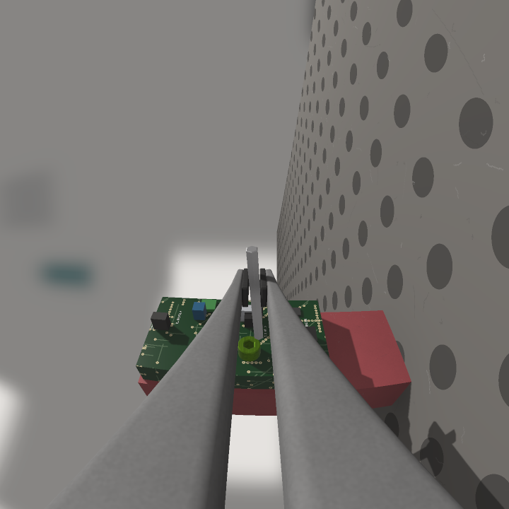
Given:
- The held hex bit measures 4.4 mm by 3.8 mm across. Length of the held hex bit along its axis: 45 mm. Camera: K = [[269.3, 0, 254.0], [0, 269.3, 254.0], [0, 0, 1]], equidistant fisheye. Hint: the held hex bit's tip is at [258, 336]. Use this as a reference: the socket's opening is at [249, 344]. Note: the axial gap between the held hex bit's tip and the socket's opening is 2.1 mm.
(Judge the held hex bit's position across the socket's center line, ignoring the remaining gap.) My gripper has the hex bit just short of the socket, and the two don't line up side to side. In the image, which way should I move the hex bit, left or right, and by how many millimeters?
Left, 4 mm

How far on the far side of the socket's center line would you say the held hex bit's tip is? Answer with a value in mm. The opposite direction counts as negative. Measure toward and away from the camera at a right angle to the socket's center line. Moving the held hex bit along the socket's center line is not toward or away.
3

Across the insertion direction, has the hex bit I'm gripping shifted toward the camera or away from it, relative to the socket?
It has shifted away from the camera.

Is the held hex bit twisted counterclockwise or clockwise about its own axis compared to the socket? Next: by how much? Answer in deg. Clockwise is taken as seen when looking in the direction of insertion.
Unclear from this view: probably between 5 degrees clockwise and 26 degrees counterclockwise. I'd look again from closer, or from another side.
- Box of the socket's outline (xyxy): [244, 340, 254, 348]
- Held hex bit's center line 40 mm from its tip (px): [252, 261]
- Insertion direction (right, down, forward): [0.00, 0.84, 0.55]
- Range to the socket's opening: 12.0 cm
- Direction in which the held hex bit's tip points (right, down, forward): [0.06, 0.83, 0.55]
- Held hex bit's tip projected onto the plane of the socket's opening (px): [258, 339]
